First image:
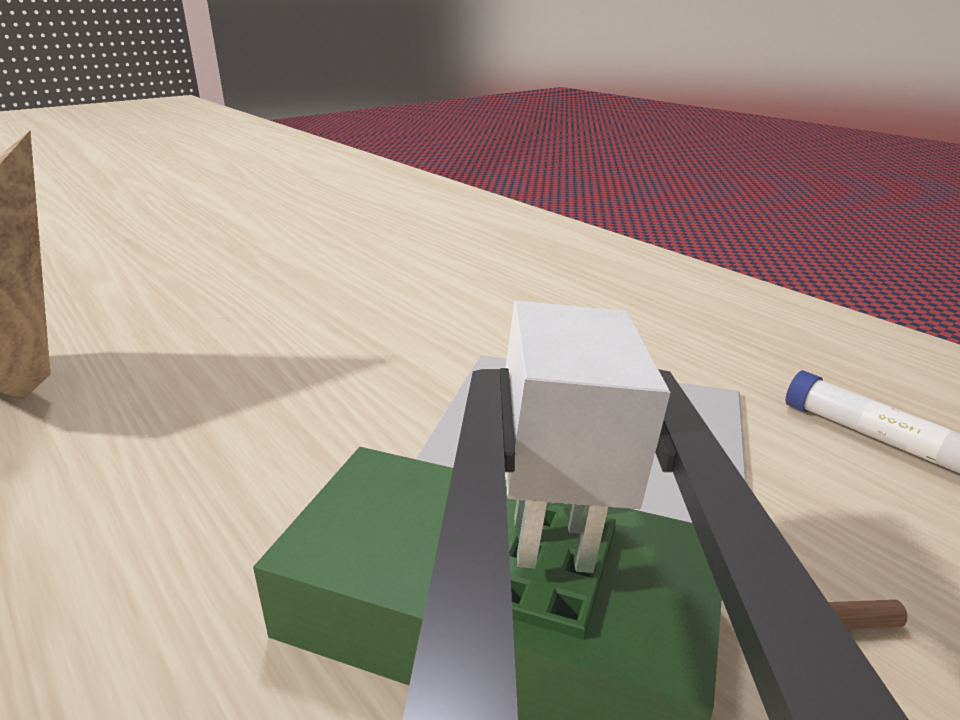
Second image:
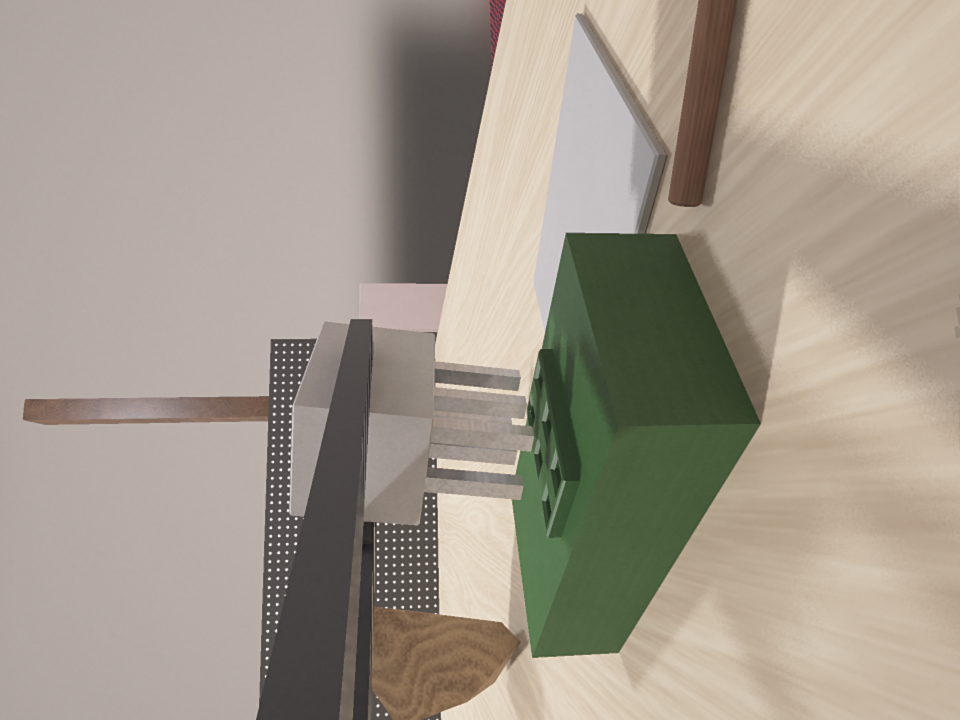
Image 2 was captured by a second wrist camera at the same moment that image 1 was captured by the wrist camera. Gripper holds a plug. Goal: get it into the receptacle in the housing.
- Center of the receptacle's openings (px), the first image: (553, 555)
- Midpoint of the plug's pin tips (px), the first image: (549, 525)
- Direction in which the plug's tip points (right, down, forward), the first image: [-0.10, 0.90, 0.43]
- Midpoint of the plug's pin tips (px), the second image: (519, 431)
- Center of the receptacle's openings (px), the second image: (542, 441)
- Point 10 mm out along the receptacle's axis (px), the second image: (495, 442)
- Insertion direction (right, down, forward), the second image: [0.99, -0.01, 0.11]
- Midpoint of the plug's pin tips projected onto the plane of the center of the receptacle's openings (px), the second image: (537, 430)
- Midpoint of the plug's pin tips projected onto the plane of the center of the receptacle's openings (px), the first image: (548, 539)
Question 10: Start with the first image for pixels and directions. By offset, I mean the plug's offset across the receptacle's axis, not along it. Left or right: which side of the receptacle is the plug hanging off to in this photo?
left
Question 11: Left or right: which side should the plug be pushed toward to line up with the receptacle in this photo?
right
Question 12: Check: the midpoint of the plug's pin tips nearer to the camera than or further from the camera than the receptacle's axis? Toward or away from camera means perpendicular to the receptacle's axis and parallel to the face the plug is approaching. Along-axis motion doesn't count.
Further
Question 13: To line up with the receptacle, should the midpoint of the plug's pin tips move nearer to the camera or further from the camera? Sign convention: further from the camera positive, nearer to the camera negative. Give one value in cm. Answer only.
-0.5
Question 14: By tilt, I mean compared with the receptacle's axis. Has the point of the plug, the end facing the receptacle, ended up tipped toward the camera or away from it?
Toward the camera
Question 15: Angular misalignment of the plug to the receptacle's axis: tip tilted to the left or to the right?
Left
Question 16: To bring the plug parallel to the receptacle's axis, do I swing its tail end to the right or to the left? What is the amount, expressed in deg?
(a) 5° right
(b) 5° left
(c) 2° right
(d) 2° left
b
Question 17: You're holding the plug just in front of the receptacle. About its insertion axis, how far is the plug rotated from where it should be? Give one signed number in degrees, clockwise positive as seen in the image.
-20°
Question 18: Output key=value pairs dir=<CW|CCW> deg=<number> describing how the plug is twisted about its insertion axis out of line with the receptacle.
dir=CCW deg=20
